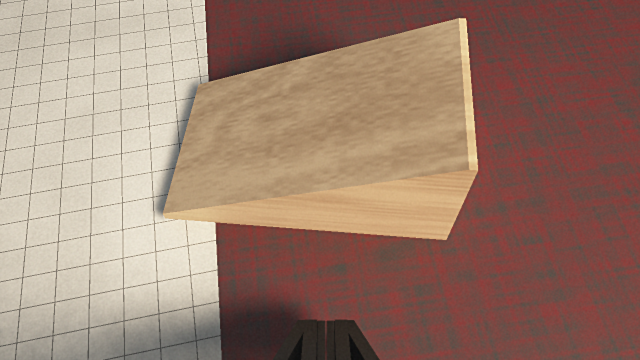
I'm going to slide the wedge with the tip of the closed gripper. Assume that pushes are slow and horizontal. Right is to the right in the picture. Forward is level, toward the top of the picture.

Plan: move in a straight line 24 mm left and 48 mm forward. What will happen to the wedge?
It slides, and turns clockwise by about 20° (seen from above).

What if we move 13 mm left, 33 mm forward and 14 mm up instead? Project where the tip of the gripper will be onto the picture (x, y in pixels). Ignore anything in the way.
(273, 197)

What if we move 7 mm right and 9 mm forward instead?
(353, 303)

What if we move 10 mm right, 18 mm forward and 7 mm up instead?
(366, 259)

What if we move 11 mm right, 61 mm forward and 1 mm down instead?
(360, 140)
